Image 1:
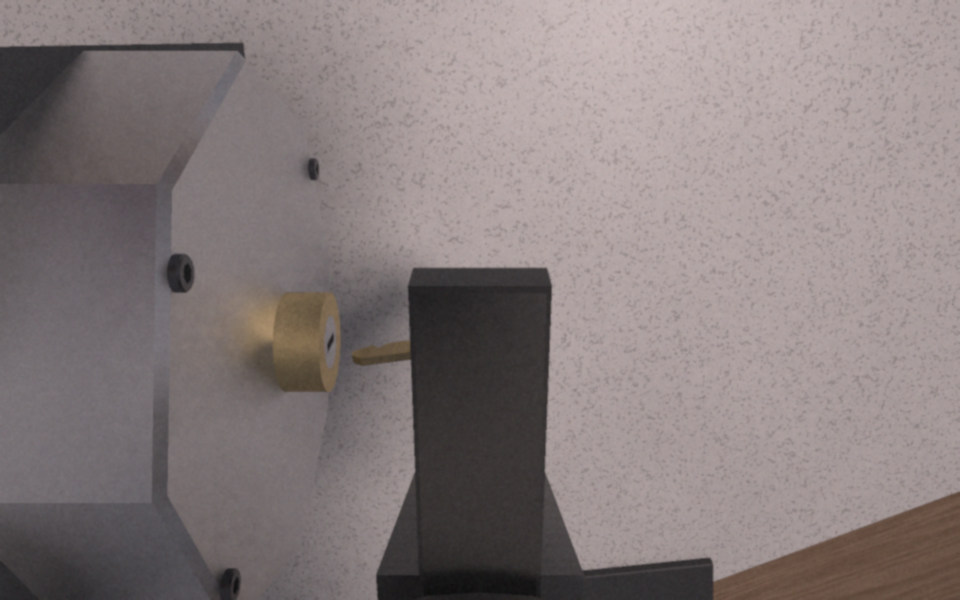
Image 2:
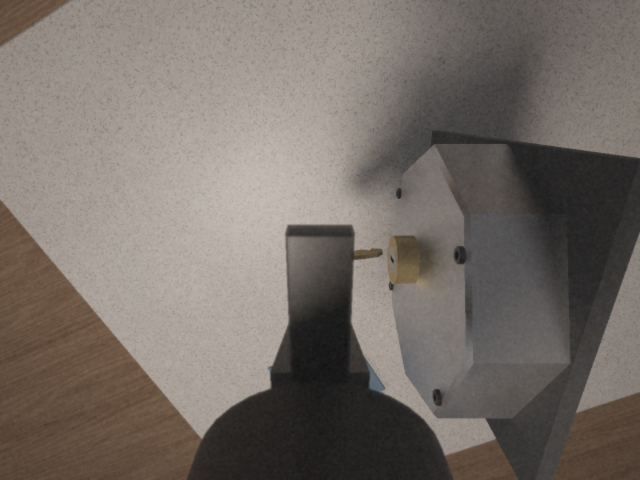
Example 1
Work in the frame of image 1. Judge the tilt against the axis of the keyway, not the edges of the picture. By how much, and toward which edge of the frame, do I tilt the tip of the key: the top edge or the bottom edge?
7° toward the top edge
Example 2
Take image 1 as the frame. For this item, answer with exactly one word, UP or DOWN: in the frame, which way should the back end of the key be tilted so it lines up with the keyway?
DOWN
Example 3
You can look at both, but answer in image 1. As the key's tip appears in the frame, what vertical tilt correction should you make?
Tip tilted up
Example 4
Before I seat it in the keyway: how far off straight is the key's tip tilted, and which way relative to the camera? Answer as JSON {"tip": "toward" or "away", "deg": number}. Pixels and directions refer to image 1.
{"tip": "away", "deg": 3}
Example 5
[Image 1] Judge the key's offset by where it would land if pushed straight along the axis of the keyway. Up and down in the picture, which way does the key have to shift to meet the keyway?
Up
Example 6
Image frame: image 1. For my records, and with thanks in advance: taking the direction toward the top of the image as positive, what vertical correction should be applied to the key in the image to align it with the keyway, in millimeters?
+4.0 mm
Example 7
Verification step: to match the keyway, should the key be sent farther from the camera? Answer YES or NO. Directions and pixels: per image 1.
NO
